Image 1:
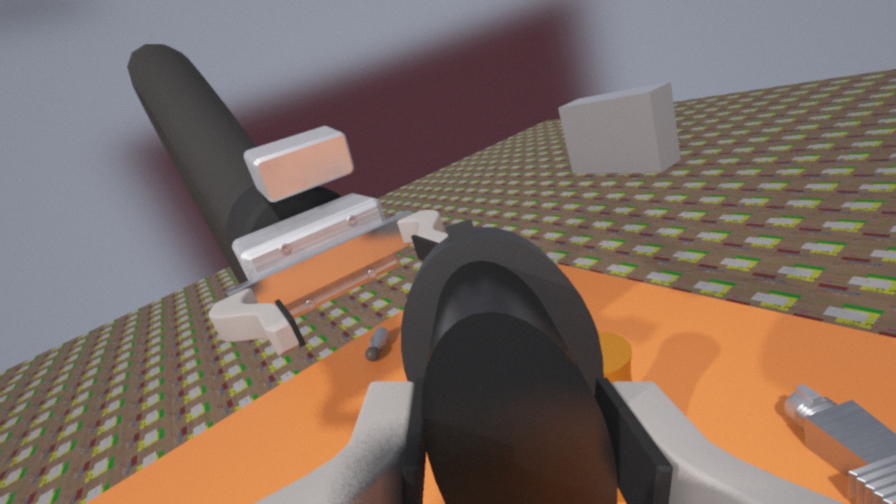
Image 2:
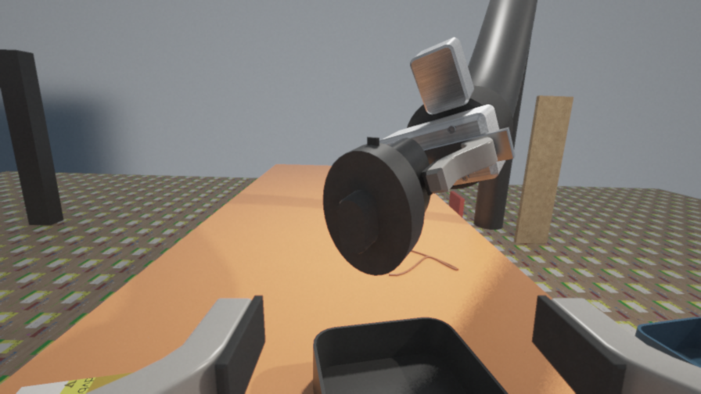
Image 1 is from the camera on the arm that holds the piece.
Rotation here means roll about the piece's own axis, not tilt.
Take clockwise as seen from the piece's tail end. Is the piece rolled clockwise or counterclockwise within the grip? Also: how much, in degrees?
counterclockwise, 18°
